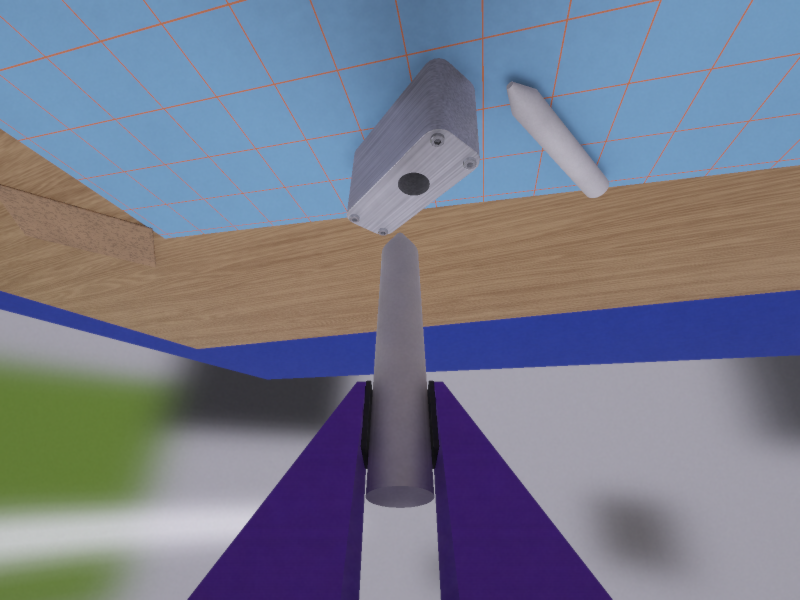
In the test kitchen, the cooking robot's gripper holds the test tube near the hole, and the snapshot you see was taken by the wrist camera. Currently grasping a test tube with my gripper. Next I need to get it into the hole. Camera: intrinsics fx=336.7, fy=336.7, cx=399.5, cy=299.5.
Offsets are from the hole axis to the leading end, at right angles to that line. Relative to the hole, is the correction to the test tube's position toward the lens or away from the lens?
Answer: Away from the lens
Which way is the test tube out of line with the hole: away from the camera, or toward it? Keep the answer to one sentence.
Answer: It is out of line toward the camera.
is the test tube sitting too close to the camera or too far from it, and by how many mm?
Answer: too close to the camera, 9.6 mm
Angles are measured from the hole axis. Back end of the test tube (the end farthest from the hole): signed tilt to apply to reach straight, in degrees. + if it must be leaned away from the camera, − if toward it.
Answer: 23°
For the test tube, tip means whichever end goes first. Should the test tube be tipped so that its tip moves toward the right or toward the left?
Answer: Its tip should move toward the right.
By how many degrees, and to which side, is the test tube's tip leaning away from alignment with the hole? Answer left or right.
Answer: 2 degrees, left
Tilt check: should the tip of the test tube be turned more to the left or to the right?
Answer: right
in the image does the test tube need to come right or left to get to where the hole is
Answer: right
